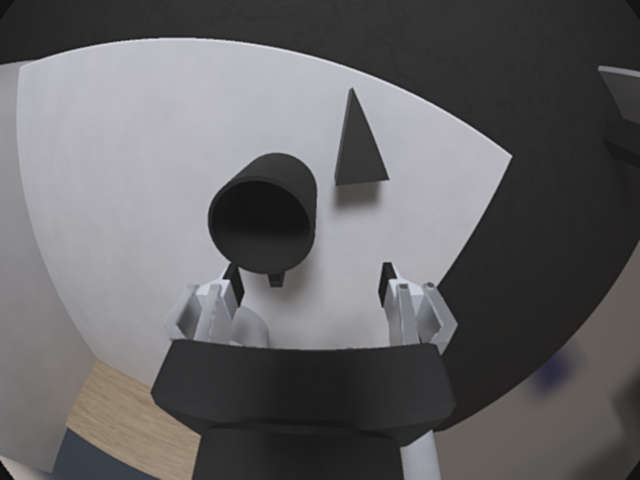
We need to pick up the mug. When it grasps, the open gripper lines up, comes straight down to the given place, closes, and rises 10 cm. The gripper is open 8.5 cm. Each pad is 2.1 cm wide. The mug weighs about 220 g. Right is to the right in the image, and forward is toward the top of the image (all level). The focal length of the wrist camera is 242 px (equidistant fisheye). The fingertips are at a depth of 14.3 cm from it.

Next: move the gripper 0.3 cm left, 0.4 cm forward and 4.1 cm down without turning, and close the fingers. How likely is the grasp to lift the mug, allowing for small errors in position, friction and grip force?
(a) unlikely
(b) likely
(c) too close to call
a
